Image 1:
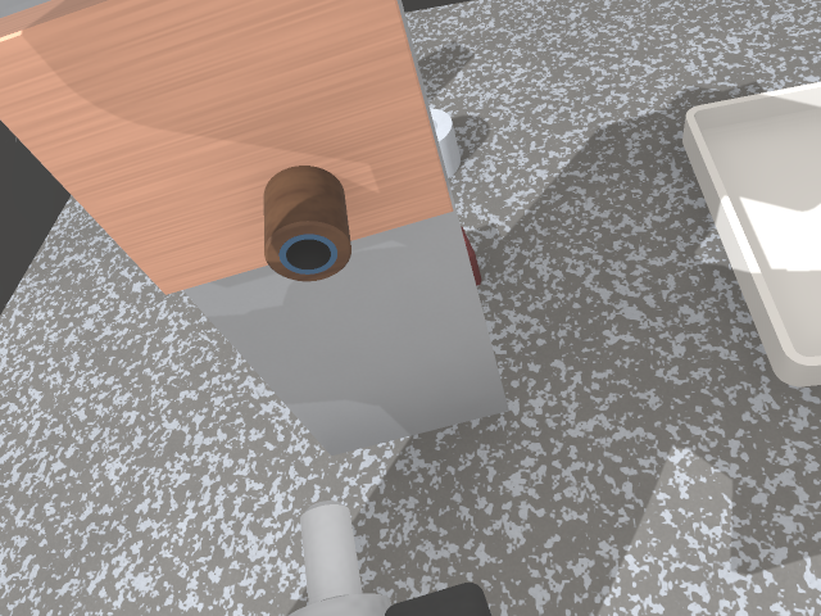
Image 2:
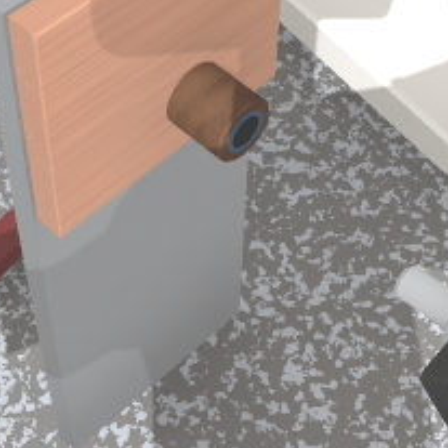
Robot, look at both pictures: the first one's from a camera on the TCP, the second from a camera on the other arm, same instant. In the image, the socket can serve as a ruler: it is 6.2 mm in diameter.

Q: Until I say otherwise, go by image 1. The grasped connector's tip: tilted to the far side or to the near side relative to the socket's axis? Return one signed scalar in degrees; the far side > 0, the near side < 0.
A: 1.5
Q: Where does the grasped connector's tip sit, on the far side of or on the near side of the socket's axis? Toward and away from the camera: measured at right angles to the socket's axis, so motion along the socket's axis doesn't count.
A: Far side
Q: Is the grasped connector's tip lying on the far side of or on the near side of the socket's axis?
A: Far side
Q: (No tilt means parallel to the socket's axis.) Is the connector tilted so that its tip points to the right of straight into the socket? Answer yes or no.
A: no
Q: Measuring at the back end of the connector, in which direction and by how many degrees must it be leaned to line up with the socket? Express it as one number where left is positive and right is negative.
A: +3.5°
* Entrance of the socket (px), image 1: x=308, y=254
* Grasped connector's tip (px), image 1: x=324, y=508
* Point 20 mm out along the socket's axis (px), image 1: x=316, y=375
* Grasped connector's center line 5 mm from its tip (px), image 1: x=330, y=553
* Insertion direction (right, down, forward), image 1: [-0.15, -0.78, 0.61]
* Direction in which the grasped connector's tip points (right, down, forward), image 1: [-0.21, -0.76, 0.62]
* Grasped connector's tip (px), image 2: x=401, y=277
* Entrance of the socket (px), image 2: x=245, y=131
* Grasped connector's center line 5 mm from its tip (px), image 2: x=428, y=295
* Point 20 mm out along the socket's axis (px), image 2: x=339, y=201
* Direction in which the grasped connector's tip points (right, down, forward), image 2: [-0.77, -0.49, 0.41]
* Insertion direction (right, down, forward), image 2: [-0.73, -0.53, 0.44]
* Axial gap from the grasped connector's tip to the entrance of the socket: 3.47 cm
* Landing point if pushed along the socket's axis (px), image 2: x=237, y=154
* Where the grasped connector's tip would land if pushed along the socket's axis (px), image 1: x=308, y=276
